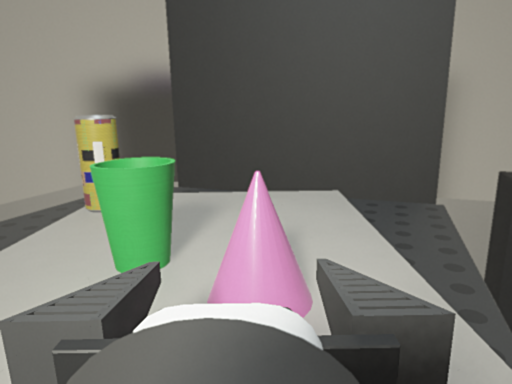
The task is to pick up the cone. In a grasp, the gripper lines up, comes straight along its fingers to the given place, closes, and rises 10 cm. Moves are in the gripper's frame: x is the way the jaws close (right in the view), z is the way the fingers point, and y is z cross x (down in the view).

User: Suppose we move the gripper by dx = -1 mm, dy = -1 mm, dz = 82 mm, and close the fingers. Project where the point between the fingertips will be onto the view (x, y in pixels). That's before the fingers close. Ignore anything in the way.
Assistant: (242, 217)

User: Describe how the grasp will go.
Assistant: It's held firmly, and lifts cleanly.

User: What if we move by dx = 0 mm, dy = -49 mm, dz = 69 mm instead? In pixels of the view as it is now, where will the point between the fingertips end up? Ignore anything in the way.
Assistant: (241, 152)

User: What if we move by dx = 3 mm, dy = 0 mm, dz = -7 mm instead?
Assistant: (243, 276)

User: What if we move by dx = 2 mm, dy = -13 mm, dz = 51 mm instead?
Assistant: (245, 213)

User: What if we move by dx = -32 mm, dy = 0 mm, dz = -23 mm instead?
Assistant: (158, 296)

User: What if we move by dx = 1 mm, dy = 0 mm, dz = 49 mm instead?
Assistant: (243, 235)

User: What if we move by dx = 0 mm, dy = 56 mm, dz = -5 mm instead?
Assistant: (241, 376)

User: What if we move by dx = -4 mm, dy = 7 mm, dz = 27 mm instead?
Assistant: (234, 259)

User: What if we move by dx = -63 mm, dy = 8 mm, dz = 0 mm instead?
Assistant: (109, 288)
